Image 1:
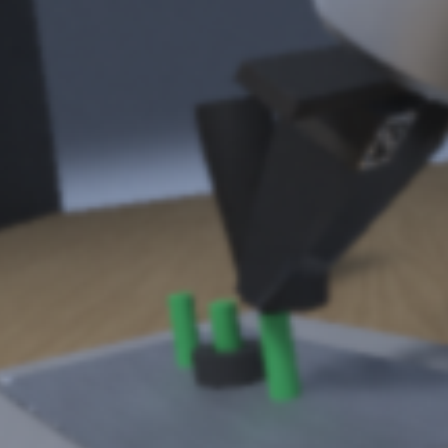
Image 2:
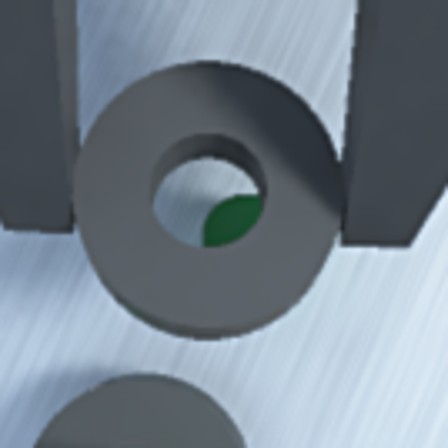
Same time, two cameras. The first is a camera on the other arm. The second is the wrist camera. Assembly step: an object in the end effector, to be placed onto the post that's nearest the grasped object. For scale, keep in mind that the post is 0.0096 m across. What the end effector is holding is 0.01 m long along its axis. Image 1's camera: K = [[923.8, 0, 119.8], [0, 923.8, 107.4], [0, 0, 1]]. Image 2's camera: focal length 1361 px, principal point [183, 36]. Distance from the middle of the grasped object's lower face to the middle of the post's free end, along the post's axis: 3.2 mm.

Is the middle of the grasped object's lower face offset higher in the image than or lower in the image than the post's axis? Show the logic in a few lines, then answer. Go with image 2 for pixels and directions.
Leading end at [207, 212], post at [246, 238]
Gap along the axis ≈ 3.2 mm
Pushed straight on, it lands at [209, 213]
Its miss has a component of 25.1 px toward the top of the picture
Scale that way ≈ 9.41 px/mm
Offset = 25.1 / 9.41 = 2.7 mm
Final answer: Higher
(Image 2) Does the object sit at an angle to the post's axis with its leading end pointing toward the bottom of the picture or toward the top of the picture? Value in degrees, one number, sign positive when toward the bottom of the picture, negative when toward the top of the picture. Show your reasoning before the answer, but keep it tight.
Leading end at [207, 212]
10 mm back along its center line: [208, 190]
If it were straight, that would be at [200, 209]
The difference has a component of 19.1 px toward the top of the picture
At about 10.25 px/mm, that's 19.1 / 10.25 = 1.9 mm
Its tail end leans asin(1.9 / 10) = 11° that way, so its leading end points toward the bottom of the picture
Final answer: 11
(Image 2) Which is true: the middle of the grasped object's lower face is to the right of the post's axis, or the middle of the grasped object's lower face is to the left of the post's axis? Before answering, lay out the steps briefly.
Leading end at [207, 212], post at [246, 238]
Gap along the axis ≈ 3.2 mm
Pushed straight on, it lands at [209, 213]
Its miss has a component of 36.6 px left
Scale that way ≈ 9.31 px/mm
Offset = 36.6 / 9.31 = 3.9 mm
Final answer: Left
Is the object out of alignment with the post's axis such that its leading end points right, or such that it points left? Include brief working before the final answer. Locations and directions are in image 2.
Leading end at [207, 212]
10 mm back along its center line: [208, 190]
If it were straight, that would be at [200, 209]
The difference has a component of 7.8 px right
At about 10.16 px/mm, that's 7.8 / 10.16 = 0.8 mm
Its tail end leans asin(0.8 / 10) = 5° that way, so its leading end points left
Final answer: Left
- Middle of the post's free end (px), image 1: [273, 312]
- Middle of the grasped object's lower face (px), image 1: [285, 299]
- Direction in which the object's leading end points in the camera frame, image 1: [0.06, 0.99, 0.13]
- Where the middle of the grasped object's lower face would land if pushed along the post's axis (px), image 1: [287, 309]
